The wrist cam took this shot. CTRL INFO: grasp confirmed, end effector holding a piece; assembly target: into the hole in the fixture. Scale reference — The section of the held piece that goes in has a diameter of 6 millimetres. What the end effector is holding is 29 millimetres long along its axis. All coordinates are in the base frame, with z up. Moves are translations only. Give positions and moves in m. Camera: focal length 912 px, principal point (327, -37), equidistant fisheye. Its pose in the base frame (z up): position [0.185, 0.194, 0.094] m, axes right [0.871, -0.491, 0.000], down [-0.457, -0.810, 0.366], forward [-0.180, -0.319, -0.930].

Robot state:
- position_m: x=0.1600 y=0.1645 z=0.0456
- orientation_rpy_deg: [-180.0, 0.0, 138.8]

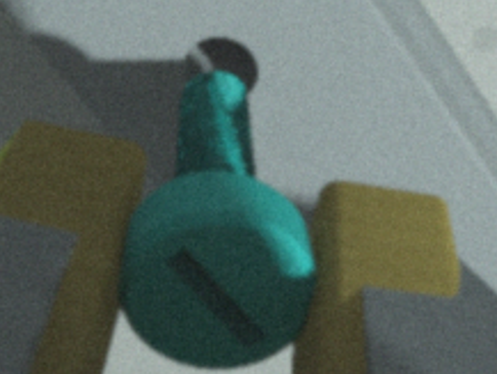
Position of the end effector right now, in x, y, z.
x=0.1600 y=0.1645 z=0.0456

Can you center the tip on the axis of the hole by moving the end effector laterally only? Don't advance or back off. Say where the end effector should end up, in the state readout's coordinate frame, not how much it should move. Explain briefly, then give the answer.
Now at x=0.1600 y=0.1645 z=0.0456
Move by x=0.0008 y=0.0010 z=0.0000
x: 0.1600 + 0.0008 = 0.1608
y: 0.1645 + 0.0010 = 0.1655
z: 0.0456 + 0.0000 = 0.0456
Answer: x=0.1608 y=0.1655 z=0.0456

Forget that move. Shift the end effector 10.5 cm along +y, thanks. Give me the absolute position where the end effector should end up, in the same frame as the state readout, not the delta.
x=0.1600 y=0.2695 z=0.0456
